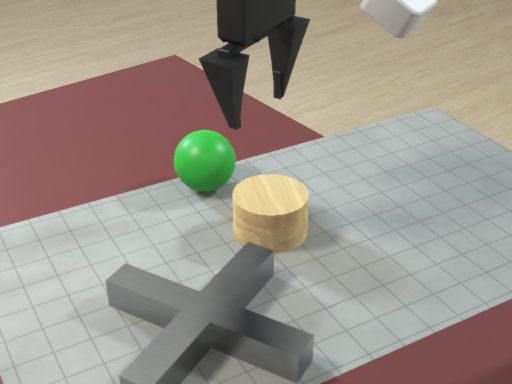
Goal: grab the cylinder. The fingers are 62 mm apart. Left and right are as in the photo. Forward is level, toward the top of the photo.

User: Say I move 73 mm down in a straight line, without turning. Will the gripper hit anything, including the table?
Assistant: Yes.
